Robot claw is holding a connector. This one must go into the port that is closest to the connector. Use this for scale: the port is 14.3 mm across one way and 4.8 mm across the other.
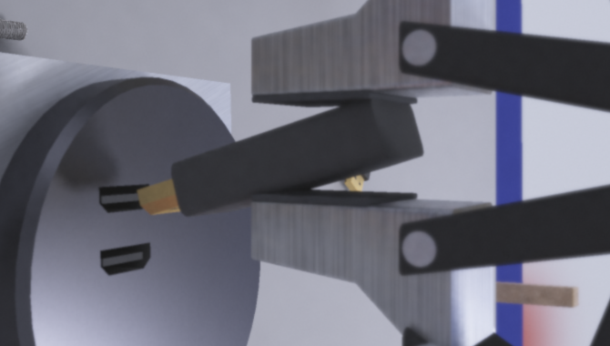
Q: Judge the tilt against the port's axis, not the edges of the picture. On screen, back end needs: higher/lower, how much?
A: Lower, 14°

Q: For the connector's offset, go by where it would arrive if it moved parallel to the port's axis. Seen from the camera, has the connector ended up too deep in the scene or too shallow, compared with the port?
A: Too shallow

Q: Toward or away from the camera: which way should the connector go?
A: Away from the camera
